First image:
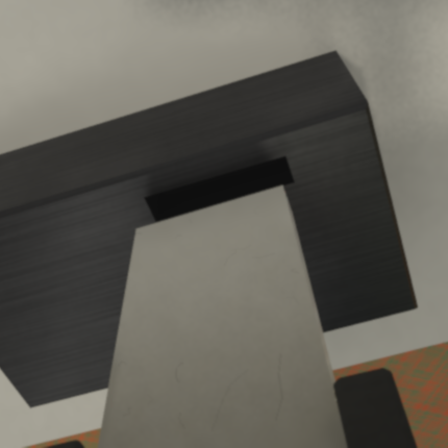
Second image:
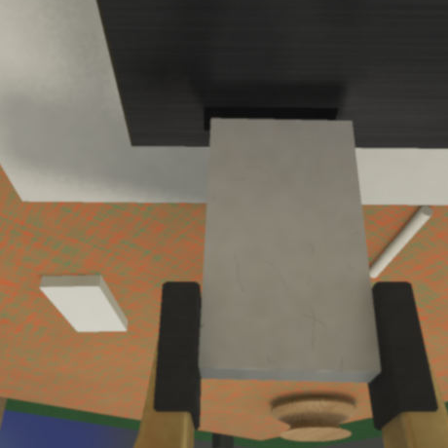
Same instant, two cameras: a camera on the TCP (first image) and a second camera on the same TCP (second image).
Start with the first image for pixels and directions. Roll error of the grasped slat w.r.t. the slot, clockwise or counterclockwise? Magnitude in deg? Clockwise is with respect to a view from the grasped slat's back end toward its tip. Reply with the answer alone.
0 deg
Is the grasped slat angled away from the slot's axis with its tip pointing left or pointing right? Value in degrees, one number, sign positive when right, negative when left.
0
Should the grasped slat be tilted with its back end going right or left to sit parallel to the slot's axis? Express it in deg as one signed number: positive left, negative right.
0
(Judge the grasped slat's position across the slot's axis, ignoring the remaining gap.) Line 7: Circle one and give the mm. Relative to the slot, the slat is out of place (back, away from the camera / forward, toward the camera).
Back, away from the camera, 3 mm
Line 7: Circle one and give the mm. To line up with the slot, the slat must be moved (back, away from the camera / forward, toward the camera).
Forward, toward the camera, 3 mm
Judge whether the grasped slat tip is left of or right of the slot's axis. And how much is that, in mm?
1 mm left
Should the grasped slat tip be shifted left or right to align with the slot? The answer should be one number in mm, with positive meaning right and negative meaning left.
1
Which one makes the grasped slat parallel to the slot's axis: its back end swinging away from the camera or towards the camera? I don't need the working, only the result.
away
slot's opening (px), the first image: (219, 190)
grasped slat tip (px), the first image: (214, 219)
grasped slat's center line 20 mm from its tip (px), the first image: (217, 304)
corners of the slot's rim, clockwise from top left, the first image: (143, 197), (285, 155), (294, 182), (156, 222)
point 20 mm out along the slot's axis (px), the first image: (222, 267)
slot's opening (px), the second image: (269, 119)
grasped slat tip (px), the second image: (279, 130)
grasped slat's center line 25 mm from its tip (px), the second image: (282, 225)
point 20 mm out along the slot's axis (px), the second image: (272, 187)
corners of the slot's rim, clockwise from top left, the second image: (202, 106), (338, 107), (332, 131), (203, 130)
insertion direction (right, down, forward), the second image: [0.01, -0.89, 0.45]
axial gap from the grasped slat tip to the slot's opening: 6 mm
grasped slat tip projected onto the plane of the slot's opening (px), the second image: (278, 112)
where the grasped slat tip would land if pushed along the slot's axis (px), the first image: (213, 200)
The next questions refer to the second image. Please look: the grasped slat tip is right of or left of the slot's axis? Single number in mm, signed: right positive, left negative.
2
